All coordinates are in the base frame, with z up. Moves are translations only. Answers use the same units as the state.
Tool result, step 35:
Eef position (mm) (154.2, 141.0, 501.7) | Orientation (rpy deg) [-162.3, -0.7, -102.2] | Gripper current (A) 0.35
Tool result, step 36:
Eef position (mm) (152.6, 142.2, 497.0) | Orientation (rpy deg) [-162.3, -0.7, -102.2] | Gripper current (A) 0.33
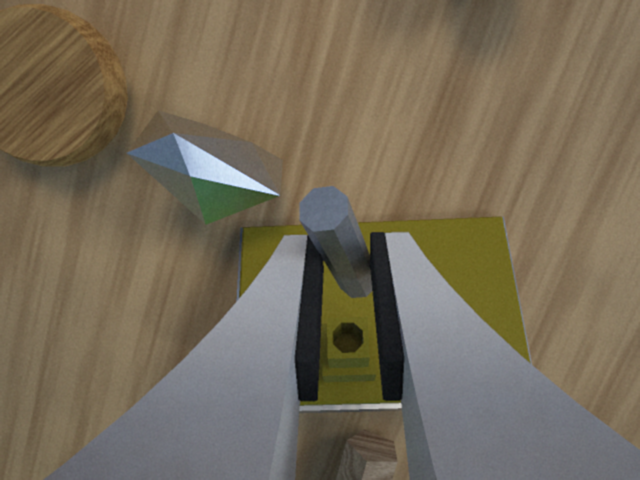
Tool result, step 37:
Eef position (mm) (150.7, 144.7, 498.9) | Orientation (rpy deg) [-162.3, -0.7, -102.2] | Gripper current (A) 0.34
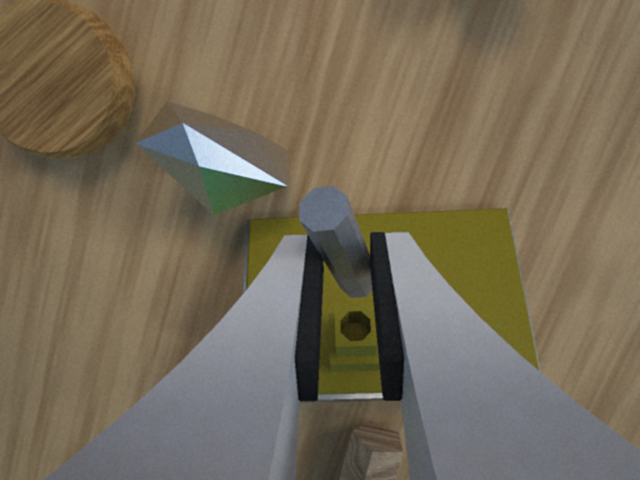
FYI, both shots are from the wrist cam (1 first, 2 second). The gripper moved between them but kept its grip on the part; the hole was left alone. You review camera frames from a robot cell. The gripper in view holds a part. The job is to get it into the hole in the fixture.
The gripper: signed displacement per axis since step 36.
(-1.9, 2.5, 1.9)

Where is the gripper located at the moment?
(150.7, 144.7, 498.9)
